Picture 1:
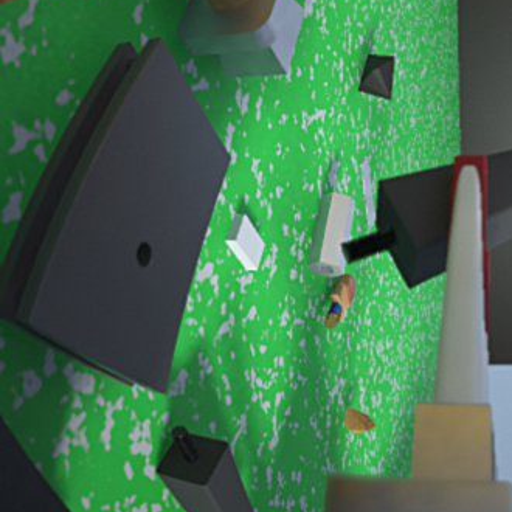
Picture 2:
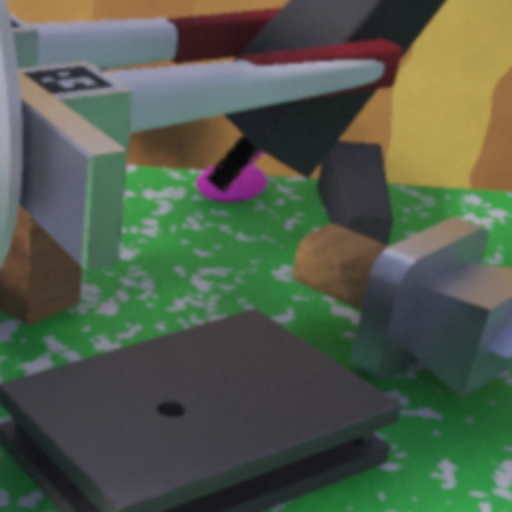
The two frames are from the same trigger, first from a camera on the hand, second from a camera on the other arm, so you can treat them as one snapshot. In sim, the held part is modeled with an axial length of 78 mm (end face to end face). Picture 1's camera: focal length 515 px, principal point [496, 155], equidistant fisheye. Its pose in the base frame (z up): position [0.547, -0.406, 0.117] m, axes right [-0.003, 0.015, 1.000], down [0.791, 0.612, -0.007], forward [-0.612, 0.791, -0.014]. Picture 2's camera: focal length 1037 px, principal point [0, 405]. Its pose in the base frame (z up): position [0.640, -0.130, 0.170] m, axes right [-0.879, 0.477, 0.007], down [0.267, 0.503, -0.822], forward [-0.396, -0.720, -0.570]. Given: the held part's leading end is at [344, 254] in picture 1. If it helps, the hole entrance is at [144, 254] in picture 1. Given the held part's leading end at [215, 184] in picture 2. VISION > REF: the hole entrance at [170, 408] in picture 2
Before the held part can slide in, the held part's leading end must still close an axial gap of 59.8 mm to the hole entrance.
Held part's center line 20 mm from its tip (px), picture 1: [417, 228]
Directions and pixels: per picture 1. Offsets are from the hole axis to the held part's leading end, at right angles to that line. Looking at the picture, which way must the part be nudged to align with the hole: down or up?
Down
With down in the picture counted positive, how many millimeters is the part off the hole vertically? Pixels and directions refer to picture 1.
-3.6 mm
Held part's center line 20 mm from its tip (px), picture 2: [277, 111]
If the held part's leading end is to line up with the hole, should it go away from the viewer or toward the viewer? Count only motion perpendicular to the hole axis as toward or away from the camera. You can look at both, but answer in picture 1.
Toward
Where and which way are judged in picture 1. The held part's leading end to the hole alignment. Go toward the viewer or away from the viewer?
Toward
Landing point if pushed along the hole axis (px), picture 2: [186, 405]
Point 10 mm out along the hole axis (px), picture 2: [174, 375]
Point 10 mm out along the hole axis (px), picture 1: [171, 257]
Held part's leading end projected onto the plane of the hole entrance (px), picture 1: [150, 242]
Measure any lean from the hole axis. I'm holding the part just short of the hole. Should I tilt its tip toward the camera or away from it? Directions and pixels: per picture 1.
Away from the camera.
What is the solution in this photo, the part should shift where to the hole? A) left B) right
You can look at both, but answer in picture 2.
A
